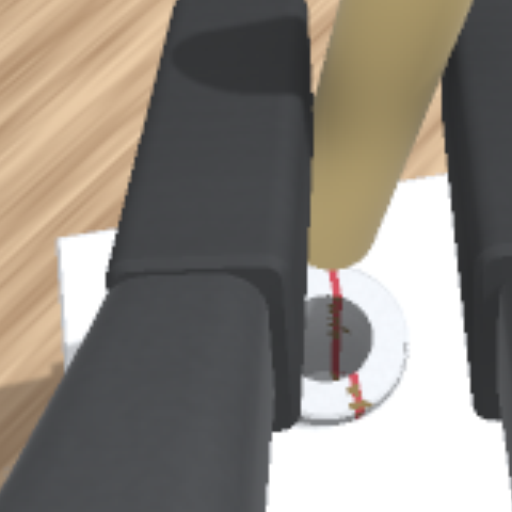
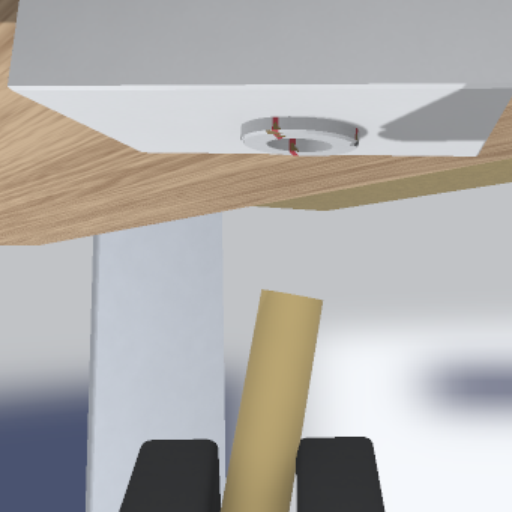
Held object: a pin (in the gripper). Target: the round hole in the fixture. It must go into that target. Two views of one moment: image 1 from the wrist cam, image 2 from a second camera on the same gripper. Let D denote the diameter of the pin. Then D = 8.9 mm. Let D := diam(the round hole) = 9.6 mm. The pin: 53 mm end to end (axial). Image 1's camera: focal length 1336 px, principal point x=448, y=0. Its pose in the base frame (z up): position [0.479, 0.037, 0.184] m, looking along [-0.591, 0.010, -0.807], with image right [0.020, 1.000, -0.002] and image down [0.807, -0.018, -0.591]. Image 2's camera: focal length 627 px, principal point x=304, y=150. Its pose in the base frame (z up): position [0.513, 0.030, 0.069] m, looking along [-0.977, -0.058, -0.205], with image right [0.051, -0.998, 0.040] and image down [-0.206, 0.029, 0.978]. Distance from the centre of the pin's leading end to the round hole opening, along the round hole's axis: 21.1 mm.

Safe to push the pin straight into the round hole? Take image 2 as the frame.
No. Swing the pin's tail end 7° right and 3° farther from the camera, pivoting on its tip. Shift the pin 2.1 mm closer to the camera. Then slide it straight in.
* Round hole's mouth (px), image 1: x=327, y=337
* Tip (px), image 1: x=329, y=225
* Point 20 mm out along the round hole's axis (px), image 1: x=328, y=251
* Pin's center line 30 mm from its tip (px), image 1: x=385, y=59
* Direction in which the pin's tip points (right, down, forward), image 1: [-0.21, 0.55, 0.81]
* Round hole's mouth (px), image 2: x=299, y=145
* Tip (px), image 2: x=292, y=294
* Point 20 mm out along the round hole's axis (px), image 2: x=293, y=287
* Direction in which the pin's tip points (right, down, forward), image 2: [0.17, -0.95, 0.25]
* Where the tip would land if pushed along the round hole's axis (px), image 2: x=298, y=148
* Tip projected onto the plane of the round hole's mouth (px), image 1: x=327, y=319
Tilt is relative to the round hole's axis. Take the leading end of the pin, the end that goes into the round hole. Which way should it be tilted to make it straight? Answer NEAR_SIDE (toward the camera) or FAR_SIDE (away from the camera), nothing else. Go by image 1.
NEAR_SIDE
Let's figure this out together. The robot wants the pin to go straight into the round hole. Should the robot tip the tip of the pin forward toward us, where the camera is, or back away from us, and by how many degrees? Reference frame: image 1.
Forward toward us, 3 degrees.
